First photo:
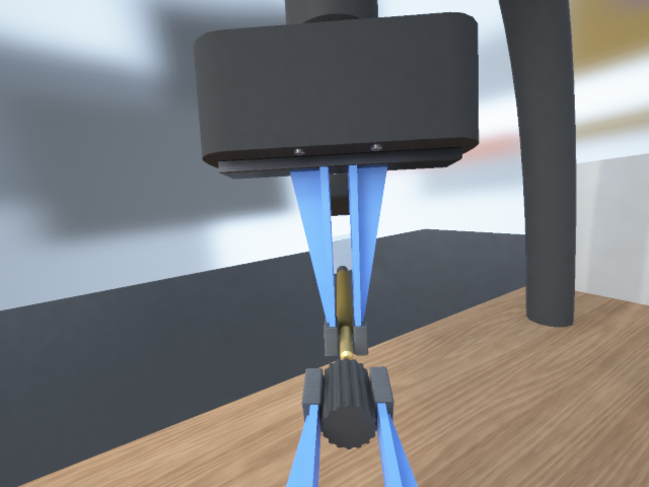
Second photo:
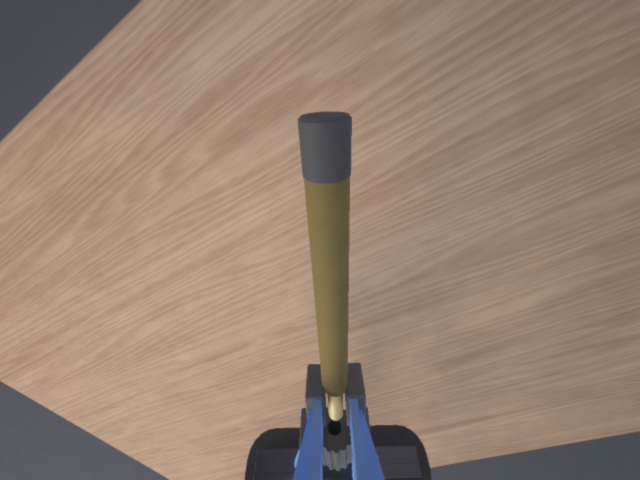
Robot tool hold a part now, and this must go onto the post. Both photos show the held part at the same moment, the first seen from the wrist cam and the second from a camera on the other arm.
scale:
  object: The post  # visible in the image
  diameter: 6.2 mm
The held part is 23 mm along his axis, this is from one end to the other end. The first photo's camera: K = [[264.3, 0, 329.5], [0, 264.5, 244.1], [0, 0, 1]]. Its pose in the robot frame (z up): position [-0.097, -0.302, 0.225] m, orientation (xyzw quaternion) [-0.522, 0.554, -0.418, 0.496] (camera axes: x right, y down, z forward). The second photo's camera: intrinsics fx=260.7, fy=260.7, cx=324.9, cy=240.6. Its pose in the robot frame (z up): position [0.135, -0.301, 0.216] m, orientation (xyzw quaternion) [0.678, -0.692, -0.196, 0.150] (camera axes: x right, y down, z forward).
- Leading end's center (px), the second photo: (334, 427)
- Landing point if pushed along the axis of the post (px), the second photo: (334, 414)

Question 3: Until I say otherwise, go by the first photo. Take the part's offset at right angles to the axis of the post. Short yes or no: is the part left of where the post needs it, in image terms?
Yes

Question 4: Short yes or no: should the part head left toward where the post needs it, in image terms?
No
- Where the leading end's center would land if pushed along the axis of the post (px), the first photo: (345, 357)

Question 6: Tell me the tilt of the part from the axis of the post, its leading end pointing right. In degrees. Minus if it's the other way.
-1

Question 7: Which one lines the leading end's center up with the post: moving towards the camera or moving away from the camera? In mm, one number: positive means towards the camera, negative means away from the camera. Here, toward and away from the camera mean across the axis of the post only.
-0.4
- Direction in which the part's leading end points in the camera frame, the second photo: [-0.06, -0.83, -0.56]
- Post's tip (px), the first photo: (347, 358)
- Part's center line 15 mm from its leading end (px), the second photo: (335, 440)
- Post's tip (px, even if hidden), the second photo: (335, 413)
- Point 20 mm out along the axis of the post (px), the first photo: (348, 392)
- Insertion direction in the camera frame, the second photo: [-0.04, -0.83, -0.55]
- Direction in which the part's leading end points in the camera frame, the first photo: [0.01, -0.26, 0.97]
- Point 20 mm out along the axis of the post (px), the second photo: (336, 433)
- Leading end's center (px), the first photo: (346, 377)
